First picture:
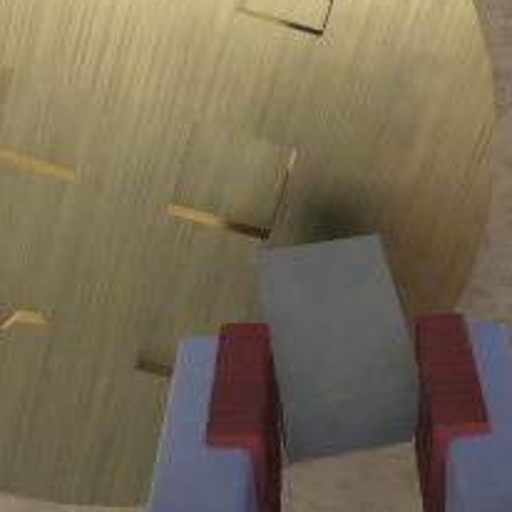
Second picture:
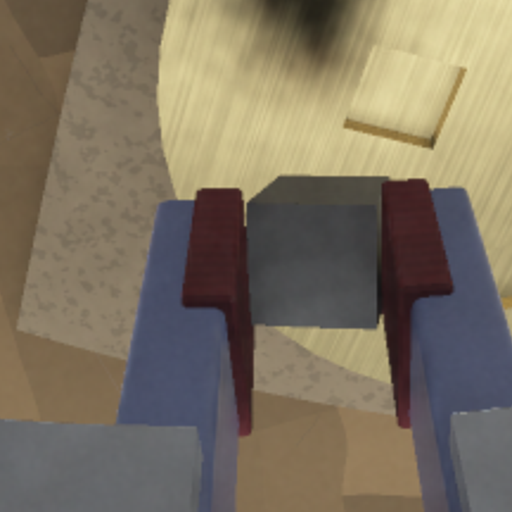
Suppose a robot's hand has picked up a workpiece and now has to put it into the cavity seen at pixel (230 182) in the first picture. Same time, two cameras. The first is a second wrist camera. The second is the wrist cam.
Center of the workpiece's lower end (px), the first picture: (316, 278)
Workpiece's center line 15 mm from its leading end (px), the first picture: (338, 368)
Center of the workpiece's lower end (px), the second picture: (335, 229)
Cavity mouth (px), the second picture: (404, 98)
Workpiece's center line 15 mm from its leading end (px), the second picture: (321, 251)
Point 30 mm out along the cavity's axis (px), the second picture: (424, 188)
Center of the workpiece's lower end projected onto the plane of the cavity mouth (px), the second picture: (326, 109)
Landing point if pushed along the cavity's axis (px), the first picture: (314, 171)
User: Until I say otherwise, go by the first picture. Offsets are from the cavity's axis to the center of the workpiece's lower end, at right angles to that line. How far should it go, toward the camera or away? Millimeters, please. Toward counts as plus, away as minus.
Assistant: -3.5 mm
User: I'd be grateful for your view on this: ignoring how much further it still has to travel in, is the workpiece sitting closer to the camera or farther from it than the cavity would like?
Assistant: closer
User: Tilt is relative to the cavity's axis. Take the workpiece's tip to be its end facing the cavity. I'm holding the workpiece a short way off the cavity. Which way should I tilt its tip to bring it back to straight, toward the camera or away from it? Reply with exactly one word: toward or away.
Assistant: away
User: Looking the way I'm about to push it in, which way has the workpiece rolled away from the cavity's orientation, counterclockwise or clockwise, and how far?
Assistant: Counterclockwise, 20°.
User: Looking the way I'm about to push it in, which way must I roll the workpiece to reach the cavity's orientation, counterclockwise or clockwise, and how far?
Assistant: Clockwise, 20°.
